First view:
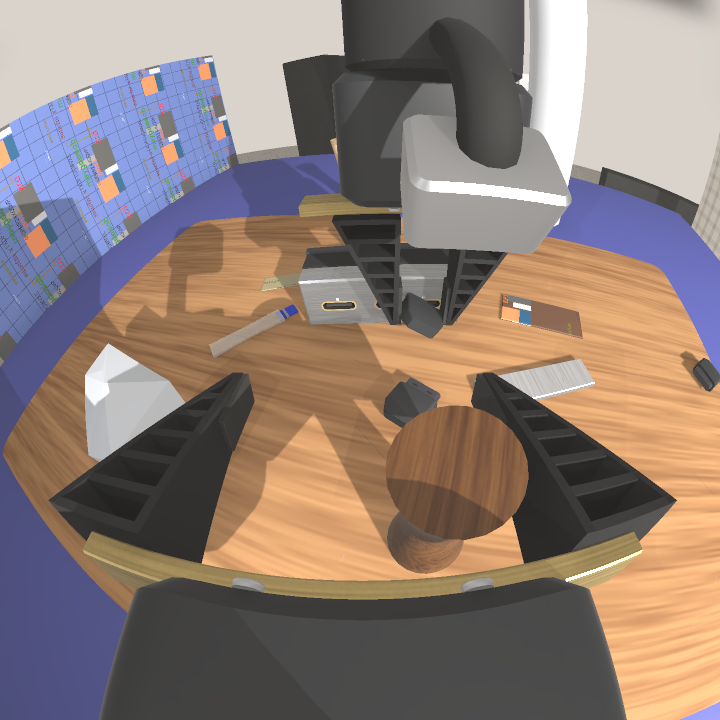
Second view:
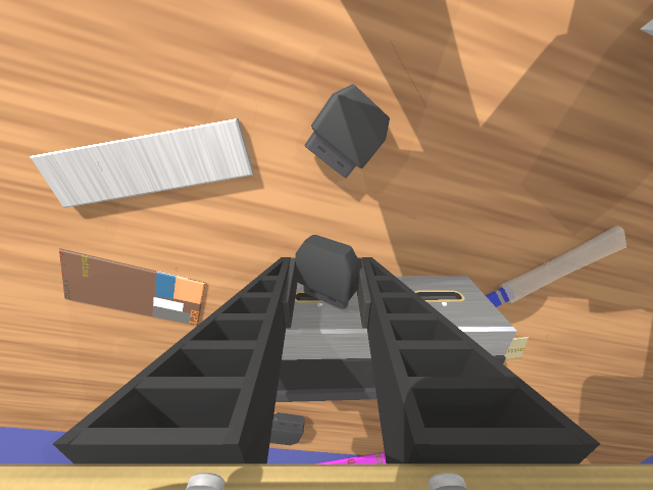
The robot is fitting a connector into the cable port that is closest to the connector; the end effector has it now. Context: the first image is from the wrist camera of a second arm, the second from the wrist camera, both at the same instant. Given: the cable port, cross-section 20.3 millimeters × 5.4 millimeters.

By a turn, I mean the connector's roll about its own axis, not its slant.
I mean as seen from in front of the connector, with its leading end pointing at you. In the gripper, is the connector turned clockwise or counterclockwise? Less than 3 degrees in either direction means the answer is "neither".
counterclockwise
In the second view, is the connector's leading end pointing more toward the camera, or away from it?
away
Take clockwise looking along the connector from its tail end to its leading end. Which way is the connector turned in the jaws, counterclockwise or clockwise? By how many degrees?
30 degrees clockwise
